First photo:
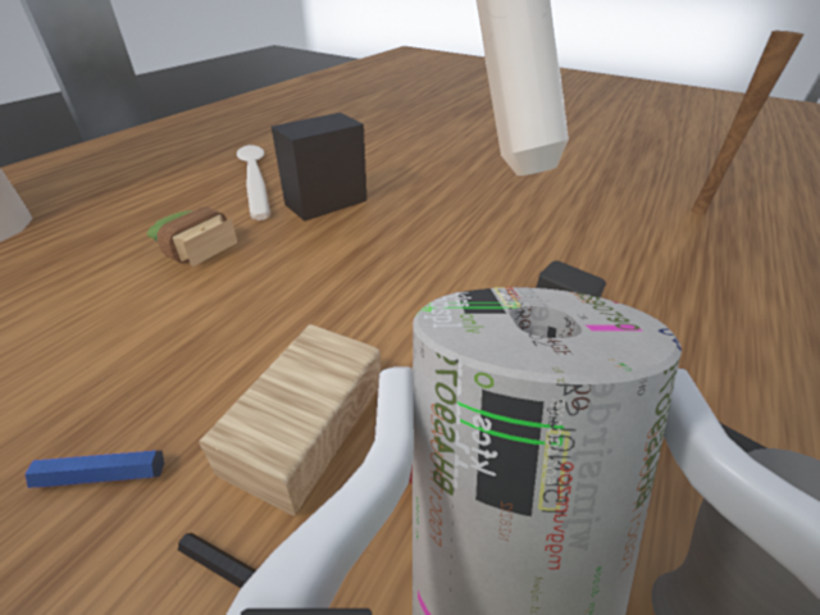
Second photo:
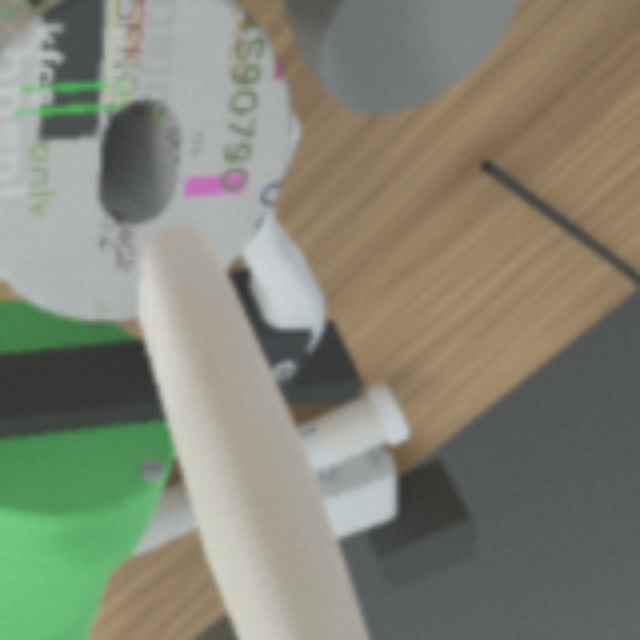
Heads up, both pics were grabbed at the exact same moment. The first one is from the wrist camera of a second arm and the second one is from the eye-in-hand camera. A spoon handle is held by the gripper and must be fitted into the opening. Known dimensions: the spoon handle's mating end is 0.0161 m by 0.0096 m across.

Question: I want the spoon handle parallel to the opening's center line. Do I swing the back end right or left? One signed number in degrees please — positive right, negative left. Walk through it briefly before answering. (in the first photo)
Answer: Leading end at [536, 171]
20 mm back along its center line: [517, 47]
If it were straight, that would be at [547, 42]
The difference has a component of 29.0 px left
At about 6.34 px/mm, that's 29.0 / 6.34 = 4.6 mm
Its back end leans asin(4.6 / 20) = 13° that way, so its leading end points right
Answer: 13

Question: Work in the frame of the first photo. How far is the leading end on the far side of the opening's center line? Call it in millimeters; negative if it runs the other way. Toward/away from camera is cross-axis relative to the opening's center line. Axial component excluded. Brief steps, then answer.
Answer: The first photo: leading end at [536, 171], opening at [543, 320]
The second photo: leading end at [173, 272], opening at [139, 163]
Let g be the gap along the axis, d the offset away from the first photo's camera, and s the offset to the right in the first photo
s ≈ -4.0 mm
In the first photo it looks 26.1 mm out along the axis: 0.94 g + 0.33 d + 0.01 s = 26.1
In the second photo it looks 7.1 mm across the axis (down is positive): -0.9 d - 0.44 s = 7.1
Solving: g = 29.9 mm, d = -5.9 mm
Answer: -5.9
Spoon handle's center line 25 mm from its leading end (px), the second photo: [201, 351]
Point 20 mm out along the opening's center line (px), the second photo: [188, 210]
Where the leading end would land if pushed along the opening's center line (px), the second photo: [102, 196]
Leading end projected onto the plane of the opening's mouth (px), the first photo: [522, 328]
